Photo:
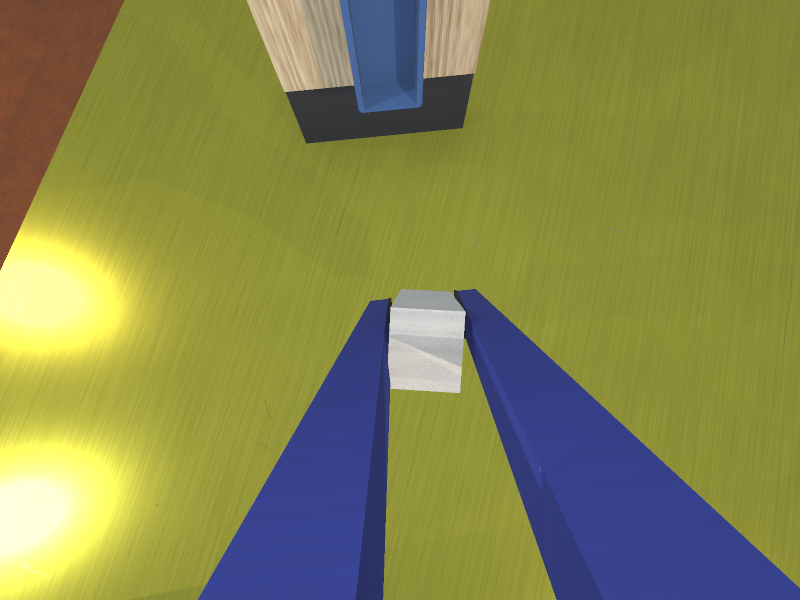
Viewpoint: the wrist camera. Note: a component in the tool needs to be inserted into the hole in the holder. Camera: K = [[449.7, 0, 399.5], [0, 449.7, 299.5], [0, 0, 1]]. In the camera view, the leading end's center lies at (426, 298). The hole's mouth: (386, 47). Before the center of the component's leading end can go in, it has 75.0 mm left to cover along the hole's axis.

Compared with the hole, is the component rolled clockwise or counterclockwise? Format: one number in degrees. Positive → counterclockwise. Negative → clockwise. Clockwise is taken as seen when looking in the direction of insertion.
2

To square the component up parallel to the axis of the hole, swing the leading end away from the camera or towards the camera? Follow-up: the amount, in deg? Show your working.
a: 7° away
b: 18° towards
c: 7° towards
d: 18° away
If it were straight, the component would be seen about 78° from end-on
It's seen about 96° from end-on
Its back end leans 96 - 78 = 18° away from the camera, so its leading end points towards the camera
Final answer: d

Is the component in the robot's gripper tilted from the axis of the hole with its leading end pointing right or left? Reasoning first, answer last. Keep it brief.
Leading end at (426, 298)
20 mm back along its center line: (423, 360)
If it were straight, that would be at (434, 362)
The difference has a component of 10.6 px left
At about 3.24 px/mm, that's 10.6 / 3.24 = 3.3 mm
Its back end leans asin(3.3 / 20) = 9° that way, so its leading end points right
Final answer: Right

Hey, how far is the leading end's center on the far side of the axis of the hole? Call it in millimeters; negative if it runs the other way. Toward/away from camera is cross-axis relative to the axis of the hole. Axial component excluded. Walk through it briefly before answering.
Leading end at (426, 298), hole at (386, 47)
Gap along the axis ≈ 75.0 mm
Pushed straight in, it lands at (403, 86)
Its miss has a component of 41.0 px away from the camera
Scale that way ≈ 2.18 px/mm
Offset = 41.0 / 2.18 = 18.8 mm
Final answer: 18.8

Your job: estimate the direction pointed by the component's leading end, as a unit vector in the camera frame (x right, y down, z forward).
[0.05, -0.99, -0.11]

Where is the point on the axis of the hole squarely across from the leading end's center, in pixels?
(412, 285)

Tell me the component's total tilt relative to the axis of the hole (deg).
20°
